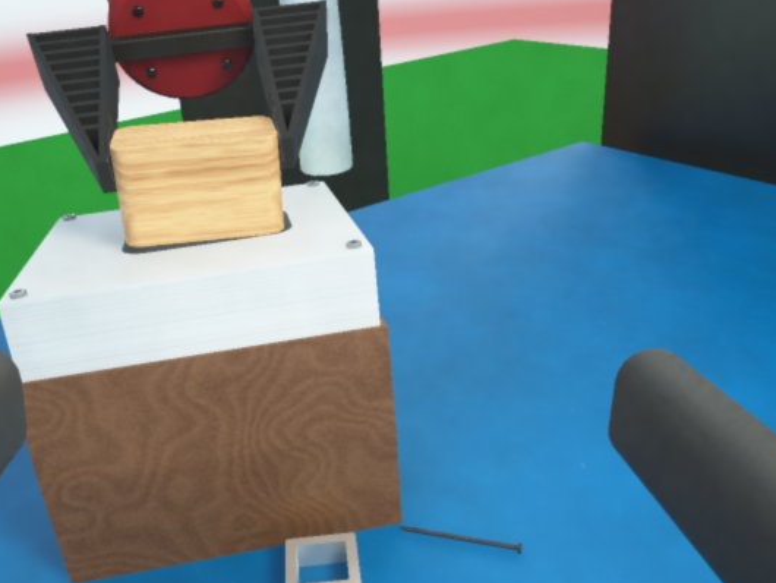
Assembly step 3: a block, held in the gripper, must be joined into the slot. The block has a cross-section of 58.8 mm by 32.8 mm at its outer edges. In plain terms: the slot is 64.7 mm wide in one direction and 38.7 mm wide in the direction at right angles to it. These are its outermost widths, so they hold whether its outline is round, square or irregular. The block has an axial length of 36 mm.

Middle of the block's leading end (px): (205, 225)
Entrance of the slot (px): (207, 230)
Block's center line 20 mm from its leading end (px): (199, 174)
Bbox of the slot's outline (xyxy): [122, 210, 292, 253]
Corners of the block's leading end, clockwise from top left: (130, 217), (276, 203), (285, 233), (124, 248)
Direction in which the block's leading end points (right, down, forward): [0.04, 0.89, 0.45]
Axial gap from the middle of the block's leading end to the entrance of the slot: 3.1 mm
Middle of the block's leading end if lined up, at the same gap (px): (206, 222)
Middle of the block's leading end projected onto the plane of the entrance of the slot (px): (206, 232)
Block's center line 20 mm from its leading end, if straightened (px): (196, 173)

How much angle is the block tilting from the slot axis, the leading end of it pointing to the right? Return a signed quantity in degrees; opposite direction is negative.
-3

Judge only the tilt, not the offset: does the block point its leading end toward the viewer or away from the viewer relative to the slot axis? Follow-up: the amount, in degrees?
Away, 6°

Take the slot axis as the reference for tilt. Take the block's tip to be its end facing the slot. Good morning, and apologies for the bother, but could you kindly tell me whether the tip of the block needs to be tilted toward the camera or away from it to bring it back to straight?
Toward

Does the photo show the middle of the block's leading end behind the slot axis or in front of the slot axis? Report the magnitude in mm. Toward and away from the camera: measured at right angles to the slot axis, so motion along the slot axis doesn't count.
Unclear from this view: probably between 8.0 mm in front and 2.0 mm behind. I'd look again from closer, or from another side.

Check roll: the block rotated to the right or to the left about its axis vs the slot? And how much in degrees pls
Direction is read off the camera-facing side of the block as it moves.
0°

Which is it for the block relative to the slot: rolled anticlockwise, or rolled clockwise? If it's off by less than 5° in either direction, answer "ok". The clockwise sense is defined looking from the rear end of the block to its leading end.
ok
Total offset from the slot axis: 3.0 mm
